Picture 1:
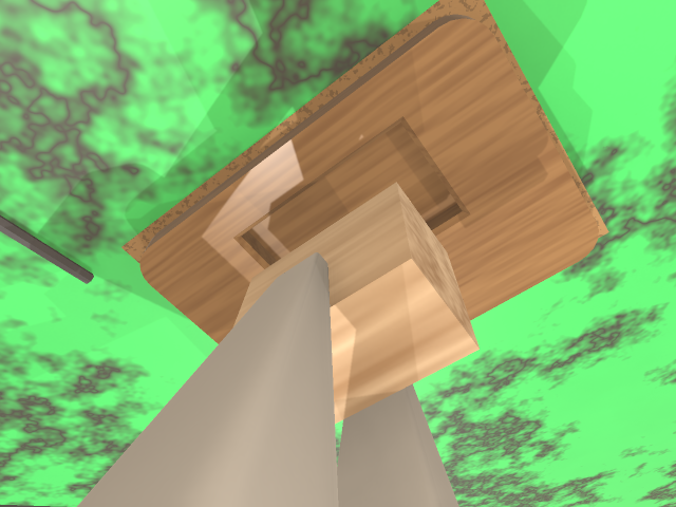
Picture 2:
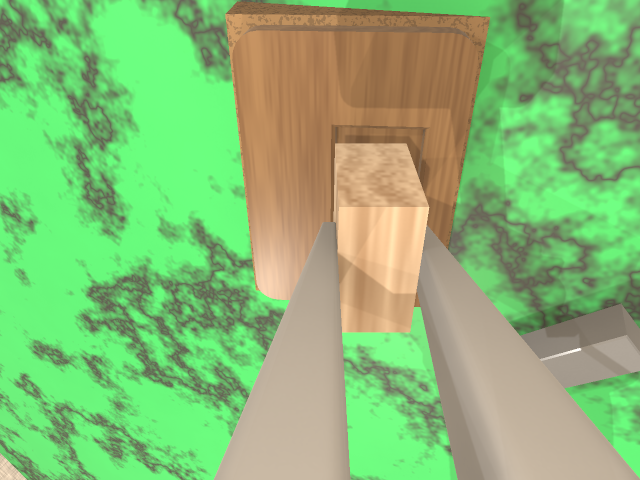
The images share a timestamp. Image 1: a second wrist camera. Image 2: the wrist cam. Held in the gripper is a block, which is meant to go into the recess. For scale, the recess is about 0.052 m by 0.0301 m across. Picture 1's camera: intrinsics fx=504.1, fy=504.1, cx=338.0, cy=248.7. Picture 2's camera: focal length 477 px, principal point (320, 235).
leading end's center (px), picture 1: (347, 265)
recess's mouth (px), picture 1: (350, 226)
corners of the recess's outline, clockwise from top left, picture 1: (240, 238), (401, 124), (463, 213), (309, 309)
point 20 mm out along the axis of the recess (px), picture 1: (353, 266)
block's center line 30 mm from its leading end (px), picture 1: (344, 337)
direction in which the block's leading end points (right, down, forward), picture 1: [0.04, -0.45, 0.89]
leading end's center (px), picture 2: (366, 204)
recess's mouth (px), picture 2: (375, 197)
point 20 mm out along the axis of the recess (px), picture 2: (375, 227)
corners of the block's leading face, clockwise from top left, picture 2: (335, 143), (406, 143), (394, 256), (332, 256)
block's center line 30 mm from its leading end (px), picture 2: (375, 257)
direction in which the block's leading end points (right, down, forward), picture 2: [0.00, -0.57, 0.82]
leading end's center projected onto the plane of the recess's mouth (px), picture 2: (367, 187)
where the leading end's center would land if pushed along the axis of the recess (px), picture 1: (346, 242)

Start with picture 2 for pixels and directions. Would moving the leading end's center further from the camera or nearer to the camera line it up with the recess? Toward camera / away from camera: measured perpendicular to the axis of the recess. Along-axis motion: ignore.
further

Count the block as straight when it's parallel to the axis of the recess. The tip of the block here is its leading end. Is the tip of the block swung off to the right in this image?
No.

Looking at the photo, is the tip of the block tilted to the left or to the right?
To the left.

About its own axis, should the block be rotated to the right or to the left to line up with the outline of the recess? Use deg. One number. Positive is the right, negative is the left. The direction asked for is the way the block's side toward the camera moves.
0

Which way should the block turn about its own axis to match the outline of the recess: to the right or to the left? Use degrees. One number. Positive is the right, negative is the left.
0

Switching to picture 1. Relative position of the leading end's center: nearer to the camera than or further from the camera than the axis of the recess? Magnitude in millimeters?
further, 4.9 mm

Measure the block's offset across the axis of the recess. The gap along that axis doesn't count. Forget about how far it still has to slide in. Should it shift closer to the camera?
Yes
